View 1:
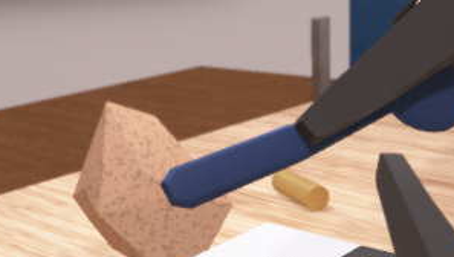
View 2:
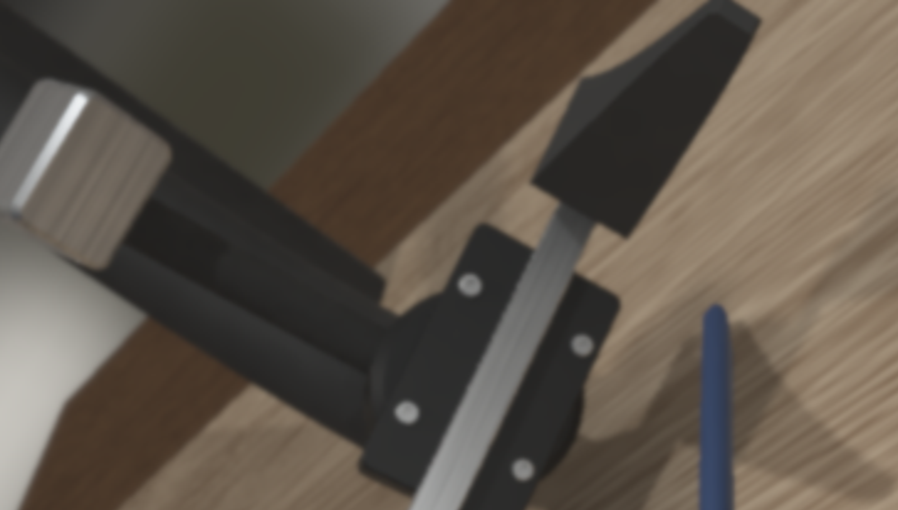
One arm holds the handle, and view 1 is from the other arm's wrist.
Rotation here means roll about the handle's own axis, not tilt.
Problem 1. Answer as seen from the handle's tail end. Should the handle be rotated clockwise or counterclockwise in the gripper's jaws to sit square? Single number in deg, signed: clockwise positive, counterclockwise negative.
7.3
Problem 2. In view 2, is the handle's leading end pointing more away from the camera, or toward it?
Away
